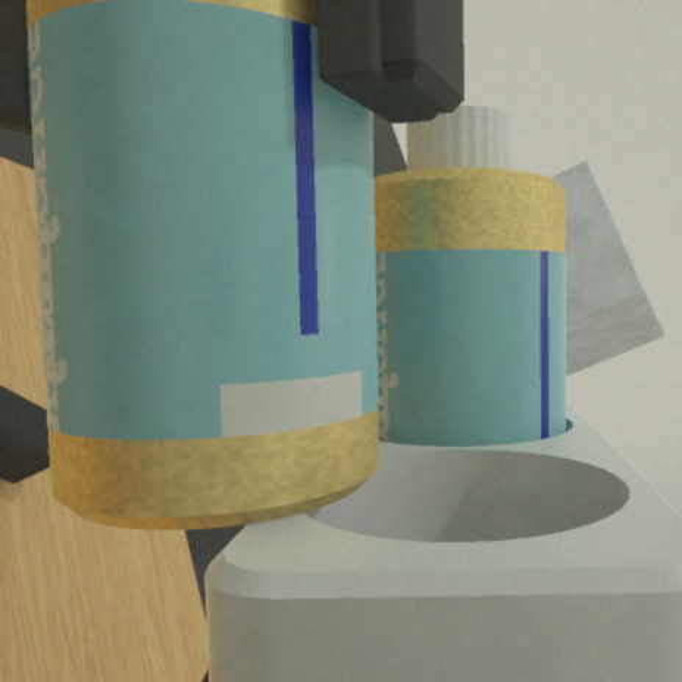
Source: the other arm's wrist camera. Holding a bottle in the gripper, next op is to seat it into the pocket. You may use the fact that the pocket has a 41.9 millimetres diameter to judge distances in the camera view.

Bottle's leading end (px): (227,485)
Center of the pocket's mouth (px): (462,485)
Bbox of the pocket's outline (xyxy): [295, 449, 629, 542]
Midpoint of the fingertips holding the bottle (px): (215,118)
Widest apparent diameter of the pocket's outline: 333 px
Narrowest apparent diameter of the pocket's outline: 92 px
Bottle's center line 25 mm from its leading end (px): (220,291)
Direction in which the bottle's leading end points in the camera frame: [0.01, 1.00, 0.07]
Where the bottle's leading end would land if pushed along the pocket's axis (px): (227,486)
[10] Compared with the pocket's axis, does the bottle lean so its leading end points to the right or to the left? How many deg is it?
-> 0 degrees
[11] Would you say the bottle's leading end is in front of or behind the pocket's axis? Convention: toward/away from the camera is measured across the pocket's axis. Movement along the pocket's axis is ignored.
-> Behind
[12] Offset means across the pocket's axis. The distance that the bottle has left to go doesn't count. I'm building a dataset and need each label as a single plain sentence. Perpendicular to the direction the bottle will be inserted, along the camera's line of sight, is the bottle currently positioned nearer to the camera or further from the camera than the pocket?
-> It is positioned further from the camera.
